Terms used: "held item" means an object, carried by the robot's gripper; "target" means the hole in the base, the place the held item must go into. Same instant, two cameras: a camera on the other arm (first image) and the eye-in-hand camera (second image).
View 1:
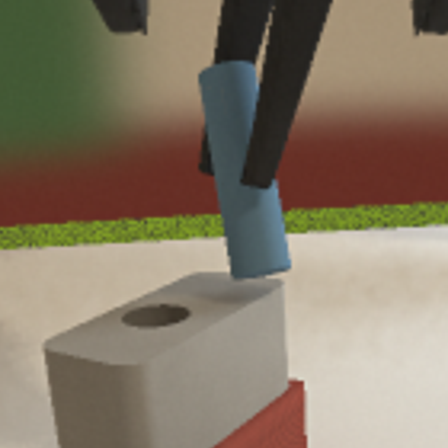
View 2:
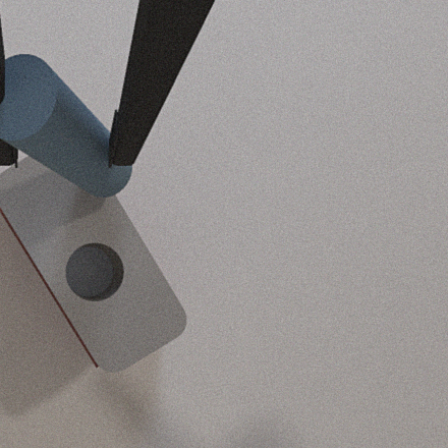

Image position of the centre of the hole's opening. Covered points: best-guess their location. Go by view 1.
[155, 315]
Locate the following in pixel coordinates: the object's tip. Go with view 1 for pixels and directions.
[261, 273]
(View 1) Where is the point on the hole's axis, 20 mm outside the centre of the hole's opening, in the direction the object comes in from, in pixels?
[149, 247]
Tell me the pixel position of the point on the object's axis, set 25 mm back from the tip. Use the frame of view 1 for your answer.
[247, 192]
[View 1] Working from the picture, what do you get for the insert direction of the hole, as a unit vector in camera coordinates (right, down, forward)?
[0.05, 0.97, 0.24]
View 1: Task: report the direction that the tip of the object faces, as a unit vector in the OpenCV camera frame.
[0.17, 0.97, -0.14]
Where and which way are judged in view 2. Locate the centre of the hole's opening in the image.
[94, 272]
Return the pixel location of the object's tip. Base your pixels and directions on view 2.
[105, 169]
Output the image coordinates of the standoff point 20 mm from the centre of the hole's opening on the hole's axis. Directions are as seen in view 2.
[100, 272]
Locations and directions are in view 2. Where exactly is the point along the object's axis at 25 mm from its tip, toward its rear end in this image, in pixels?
[79, 148]
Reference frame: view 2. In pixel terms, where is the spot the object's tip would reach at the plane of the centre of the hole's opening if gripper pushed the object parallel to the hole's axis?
[103, 173]
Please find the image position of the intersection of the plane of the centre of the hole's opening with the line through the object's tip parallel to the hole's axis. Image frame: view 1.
[263, 296]
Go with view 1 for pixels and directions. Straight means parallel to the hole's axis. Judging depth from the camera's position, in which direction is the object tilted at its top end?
Away from the camera's position
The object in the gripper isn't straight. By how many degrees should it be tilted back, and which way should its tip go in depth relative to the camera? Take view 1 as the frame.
22°, tip away from the camera
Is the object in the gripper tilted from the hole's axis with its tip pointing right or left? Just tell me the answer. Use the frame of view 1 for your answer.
right
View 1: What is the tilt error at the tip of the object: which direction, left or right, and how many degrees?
Right, 5°
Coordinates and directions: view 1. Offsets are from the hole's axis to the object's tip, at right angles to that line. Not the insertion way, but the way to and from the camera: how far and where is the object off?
10.6 mm too far from the camera
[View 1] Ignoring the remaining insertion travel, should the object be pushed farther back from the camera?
No.
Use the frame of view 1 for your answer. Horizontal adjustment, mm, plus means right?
-31.7 mm
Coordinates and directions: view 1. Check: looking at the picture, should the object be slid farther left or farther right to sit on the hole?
Farther left
